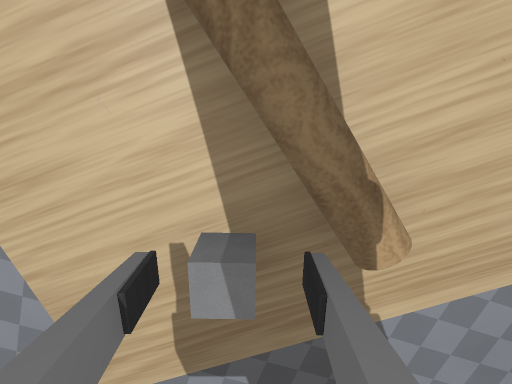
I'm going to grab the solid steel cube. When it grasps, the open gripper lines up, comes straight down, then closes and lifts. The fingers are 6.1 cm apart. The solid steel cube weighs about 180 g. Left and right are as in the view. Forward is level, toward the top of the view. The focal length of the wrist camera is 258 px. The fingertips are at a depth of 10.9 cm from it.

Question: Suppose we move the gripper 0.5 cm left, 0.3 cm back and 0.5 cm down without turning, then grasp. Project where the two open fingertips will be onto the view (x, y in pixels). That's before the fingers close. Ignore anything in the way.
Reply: (152, 267) and (290, 268)

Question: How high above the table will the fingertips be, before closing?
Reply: 2.2 cm

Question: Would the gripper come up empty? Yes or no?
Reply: No
